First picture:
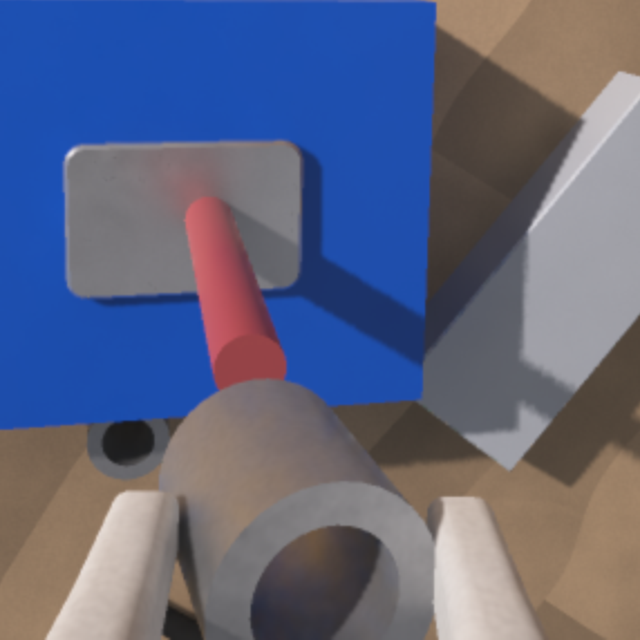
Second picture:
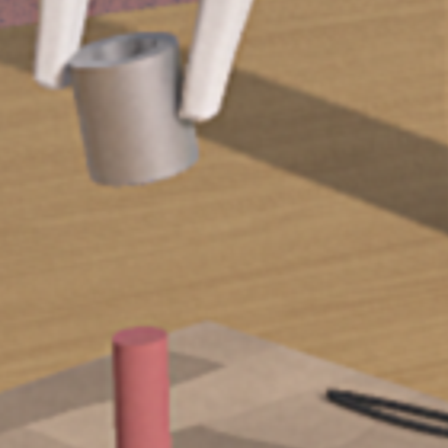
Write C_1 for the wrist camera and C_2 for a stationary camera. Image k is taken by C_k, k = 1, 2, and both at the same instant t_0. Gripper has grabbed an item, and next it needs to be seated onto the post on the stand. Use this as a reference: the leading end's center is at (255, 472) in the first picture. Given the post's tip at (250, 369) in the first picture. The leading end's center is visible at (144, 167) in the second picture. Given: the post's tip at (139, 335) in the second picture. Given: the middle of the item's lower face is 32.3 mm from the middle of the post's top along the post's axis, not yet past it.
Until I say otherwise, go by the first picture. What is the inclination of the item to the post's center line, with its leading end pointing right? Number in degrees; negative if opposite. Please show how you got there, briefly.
Leading end at (255, 472)
20 mm back along its center line: (321, 591)
If it were straight, that would be at (287, 611)
The difference has a component of 37.8 px right
At about 13.32 px/mm, that's 37.8 / 13.32 = 2.8 mm
Its tail end leans asin(2.8 / 20) = 8° that way, so its leading end points left
Answer: -8

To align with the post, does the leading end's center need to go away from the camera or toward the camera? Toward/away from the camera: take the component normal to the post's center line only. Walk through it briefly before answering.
The first picture: leading end at (255, 472), post at (250, 369)
The second picture: leading end at (144, 167), post at (139, 335)
Let g be the gap along the axis, d the offset away from the first picture's camera, and s the offset to the right in the first picture
s ≈ -2.2 mm
In the first picture it looks 9.3 mm out along the axis: 0.43 g + 0.9 d + 0.02 s = 9.3
In the second picture it looks 28.5 mm out along the axis: 0.94 g + 0.34 d + 0.03 s = 28.5
Solving: g = 32.2 mm, d = -5.0 mm
Answer: away
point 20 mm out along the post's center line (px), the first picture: (271, 447)
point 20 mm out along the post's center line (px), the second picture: (136, 226)
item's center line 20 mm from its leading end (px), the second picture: (124, 56)
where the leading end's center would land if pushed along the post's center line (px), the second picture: (150, 345)
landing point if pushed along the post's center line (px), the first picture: (224, 339)

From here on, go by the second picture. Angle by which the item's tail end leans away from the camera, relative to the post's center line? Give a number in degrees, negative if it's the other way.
-1

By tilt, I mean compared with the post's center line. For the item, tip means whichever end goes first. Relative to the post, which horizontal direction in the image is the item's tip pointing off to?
Right

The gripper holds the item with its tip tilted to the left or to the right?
The tip is tilted to the right.
